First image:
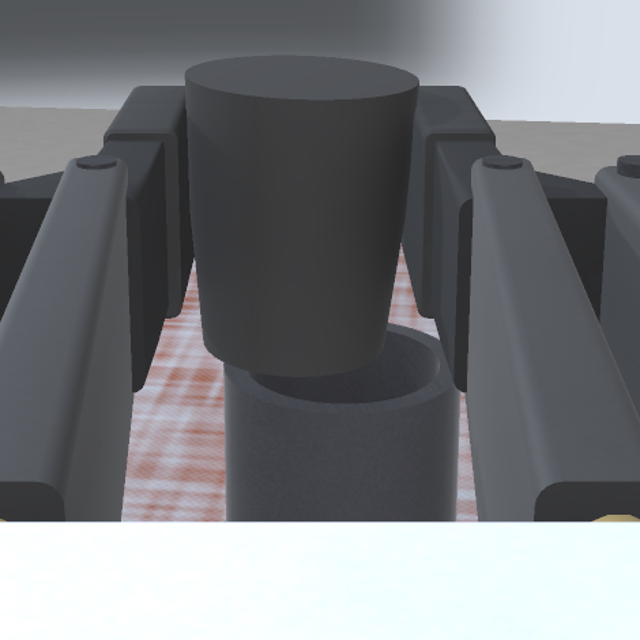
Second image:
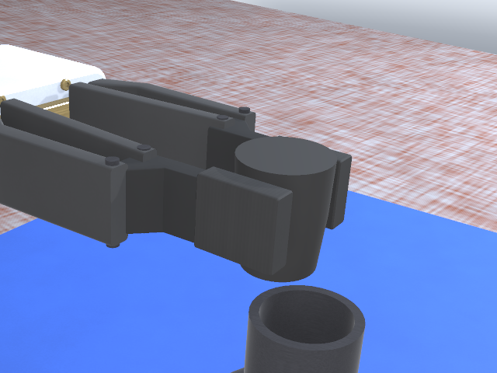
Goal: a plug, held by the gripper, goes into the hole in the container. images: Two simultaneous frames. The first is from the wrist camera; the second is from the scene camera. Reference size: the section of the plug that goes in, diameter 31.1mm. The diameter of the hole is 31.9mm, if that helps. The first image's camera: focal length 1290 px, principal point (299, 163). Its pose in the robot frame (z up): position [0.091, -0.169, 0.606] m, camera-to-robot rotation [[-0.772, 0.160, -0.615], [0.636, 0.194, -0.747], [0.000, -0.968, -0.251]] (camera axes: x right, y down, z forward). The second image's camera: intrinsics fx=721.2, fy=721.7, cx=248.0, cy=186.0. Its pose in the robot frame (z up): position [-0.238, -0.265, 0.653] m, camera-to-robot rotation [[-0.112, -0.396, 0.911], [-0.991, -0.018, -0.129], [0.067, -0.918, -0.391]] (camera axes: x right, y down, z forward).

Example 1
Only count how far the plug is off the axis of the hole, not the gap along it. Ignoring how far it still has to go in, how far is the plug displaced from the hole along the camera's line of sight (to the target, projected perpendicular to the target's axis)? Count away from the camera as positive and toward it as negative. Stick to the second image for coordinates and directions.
+14.7 mm
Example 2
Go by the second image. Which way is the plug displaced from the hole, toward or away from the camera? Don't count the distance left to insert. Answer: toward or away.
away
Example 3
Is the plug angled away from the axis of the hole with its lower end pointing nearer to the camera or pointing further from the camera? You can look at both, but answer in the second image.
further
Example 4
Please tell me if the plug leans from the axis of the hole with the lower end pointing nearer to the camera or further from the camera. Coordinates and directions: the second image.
further
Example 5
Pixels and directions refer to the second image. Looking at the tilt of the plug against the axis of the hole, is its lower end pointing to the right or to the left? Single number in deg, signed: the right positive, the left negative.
1
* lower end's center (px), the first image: (293, 339)
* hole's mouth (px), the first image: (342, 361)
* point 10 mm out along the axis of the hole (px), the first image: (342, 304)
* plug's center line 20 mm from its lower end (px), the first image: (297, 210)
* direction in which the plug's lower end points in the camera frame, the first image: [-0.03, 0.97, 0.25]
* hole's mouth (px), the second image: (306, 315)
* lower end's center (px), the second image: (277, 261)
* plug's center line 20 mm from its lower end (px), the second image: (281, 209)
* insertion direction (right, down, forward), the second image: [-0.07, 0.92, 0.39]
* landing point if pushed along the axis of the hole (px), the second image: (275, 288)
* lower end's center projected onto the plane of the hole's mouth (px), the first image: (293, 407)
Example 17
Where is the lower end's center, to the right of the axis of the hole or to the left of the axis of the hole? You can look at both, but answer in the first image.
left
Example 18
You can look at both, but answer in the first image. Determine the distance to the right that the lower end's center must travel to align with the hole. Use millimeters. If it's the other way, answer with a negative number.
7.6
